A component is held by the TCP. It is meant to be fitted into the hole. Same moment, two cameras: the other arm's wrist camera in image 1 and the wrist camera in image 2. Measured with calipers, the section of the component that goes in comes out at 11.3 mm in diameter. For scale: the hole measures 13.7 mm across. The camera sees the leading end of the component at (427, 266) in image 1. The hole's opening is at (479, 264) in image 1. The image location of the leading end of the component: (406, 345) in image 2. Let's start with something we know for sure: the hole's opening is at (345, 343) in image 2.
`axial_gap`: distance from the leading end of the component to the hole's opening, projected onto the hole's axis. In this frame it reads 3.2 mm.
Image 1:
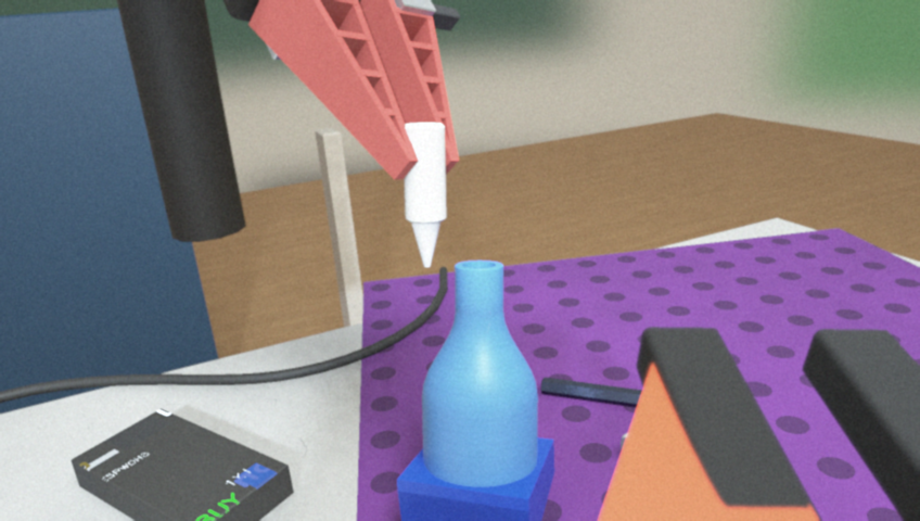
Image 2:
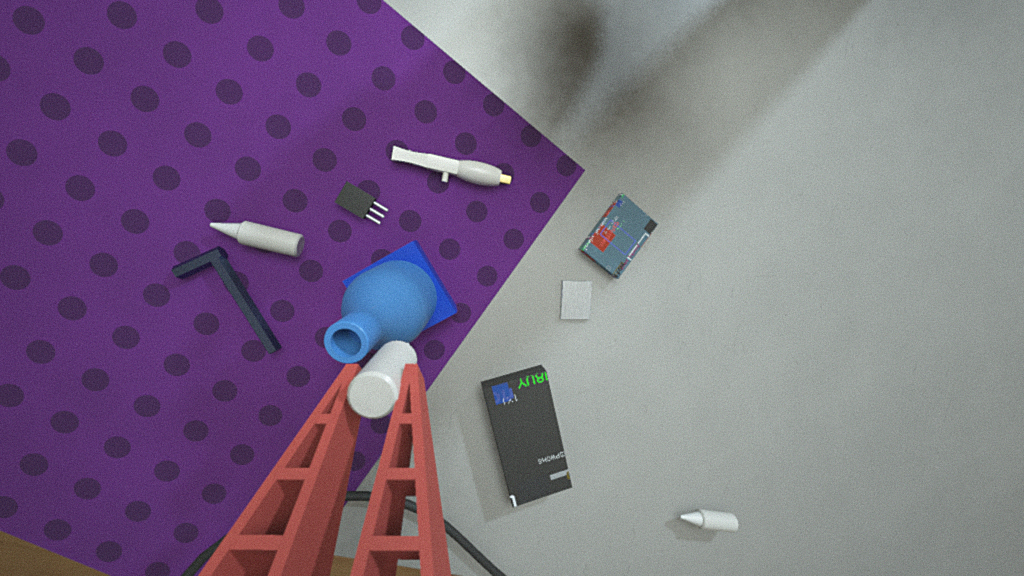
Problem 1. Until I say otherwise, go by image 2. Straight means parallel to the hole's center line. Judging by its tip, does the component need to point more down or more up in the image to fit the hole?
up

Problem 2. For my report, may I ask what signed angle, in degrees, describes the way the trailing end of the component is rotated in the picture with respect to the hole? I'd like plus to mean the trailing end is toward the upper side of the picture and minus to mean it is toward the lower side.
+4°

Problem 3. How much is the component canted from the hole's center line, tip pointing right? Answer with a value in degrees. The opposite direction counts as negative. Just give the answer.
-4

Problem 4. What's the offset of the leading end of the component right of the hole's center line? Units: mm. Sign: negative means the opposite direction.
27.9

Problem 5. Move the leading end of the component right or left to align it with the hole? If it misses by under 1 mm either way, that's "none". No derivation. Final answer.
Left
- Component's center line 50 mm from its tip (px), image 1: (423, 133)
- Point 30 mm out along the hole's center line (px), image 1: (478, 191)
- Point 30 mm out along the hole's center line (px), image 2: (312, 371)
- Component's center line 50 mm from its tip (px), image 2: (374, 392)
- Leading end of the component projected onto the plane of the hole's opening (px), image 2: (408, 342)
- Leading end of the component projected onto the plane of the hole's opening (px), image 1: (427, 274)
